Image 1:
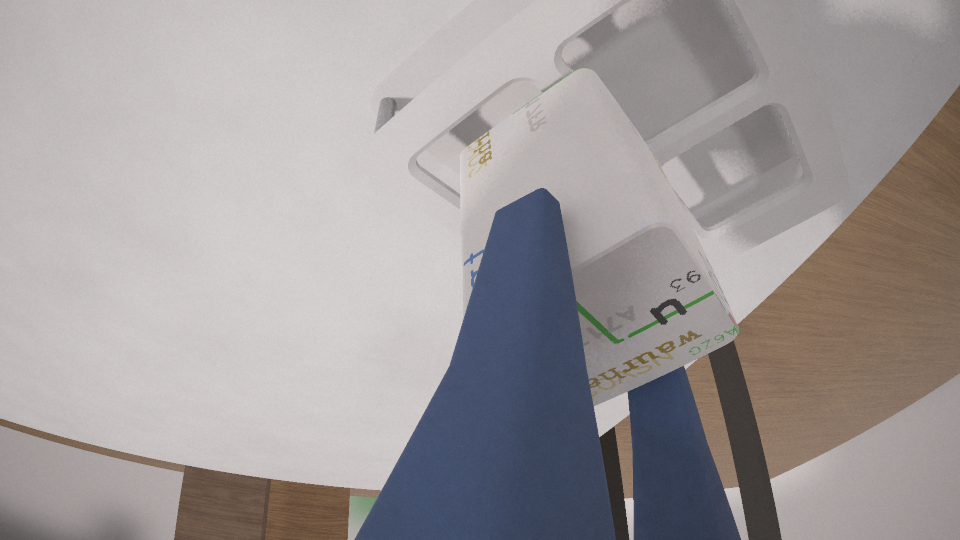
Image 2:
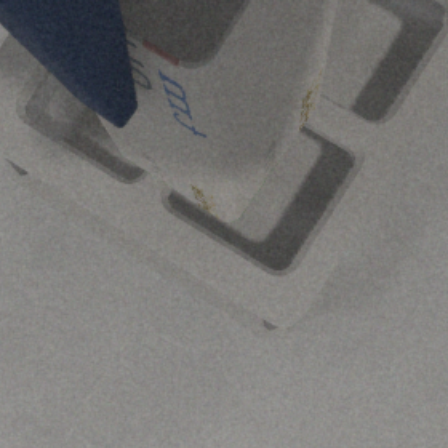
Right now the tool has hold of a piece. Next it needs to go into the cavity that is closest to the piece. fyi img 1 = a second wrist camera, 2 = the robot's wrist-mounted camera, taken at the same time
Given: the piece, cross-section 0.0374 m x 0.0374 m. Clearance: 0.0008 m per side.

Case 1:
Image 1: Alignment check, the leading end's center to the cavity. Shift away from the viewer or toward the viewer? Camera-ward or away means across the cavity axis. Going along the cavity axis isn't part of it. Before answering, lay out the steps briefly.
Image 1: leading end at (564, 162), cavity at (514, 167)
Image 2: leading end at (215, 124), cavity at (261, 175)
Let g be the gap along the axis, d the offset away from image 1's camera, and s the offset to the right in image 1
s ≈ 12.7 mm
In image 1 it looks 0.1 mm out along the axis: 0.67 g + 0.74 d - 0.05 s = 0.1
In image 2 it looks -13.8 mm across the axis (right is positive): 0.77 d - 0.63 s = -13.8
Solving: g = 9.4 mm, d = -7.5 mm
Final answer: away

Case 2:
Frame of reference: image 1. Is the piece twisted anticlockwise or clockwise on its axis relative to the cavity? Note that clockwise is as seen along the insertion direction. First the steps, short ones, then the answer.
Across its leading end, its midline runs from (504, 201) to (628, 121)
Matched to the cavity, that would run from (507, 204) to (626, 118)
So it's rolled about 3° clockwise
Final answer: clockwise

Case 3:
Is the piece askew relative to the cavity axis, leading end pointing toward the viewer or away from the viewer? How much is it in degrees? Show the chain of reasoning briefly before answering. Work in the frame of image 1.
Leading end at (564, 162)
50 mm back along its center line: (611, 329)
If it were straight, that would be at (601, 350)
The difference has a component of 17.1 px toward the viewer
At about 2.67 px/mm, that's 17.1 / 2.67 = 6.4 mm
Its back end leans asin(6.4 / 50) = 7° that way, so its leading end points away from the viewer
Final answer: away, 7 degrees

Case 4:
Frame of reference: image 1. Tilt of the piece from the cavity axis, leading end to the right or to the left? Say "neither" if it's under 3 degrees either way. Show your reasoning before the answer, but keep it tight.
Leading end at (564, 162)
50 mm back along its center line: (611, 329)
If it were straight, that would be at (601, 350)
The difference has a component of 10.5 px to the right
At about 5.68 px/mm, that's 10.5 / 5.68 = 1.8 mm
Its back end leans asin(1.8 / 50) = 2° that way, so its leading end points to the left
Final answer: neither

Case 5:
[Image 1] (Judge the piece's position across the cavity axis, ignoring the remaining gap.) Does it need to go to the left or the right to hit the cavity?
left
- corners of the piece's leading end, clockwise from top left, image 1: (456, 155), (586, 63), (662, 171), (546, 242)
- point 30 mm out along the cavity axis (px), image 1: (524, 257)
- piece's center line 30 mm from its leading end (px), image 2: (195, 21)
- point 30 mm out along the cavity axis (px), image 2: (279, 95)
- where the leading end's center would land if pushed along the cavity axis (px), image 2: (215, 146)
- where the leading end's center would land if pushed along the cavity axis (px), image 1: (559, 138)

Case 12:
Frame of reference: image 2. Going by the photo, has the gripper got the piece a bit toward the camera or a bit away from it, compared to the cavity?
A bit away from the camera, 6.6 mm.

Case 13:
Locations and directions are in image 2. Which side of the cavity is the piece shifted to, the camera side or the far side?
The far side, 6.6 mm.

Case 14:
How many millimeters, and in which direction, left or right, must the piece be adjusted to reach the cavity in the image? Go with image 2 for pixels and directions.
13.2 mm, right

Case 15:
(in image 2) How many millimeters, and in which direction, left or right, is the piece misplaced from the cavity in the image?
13.2 mm, left
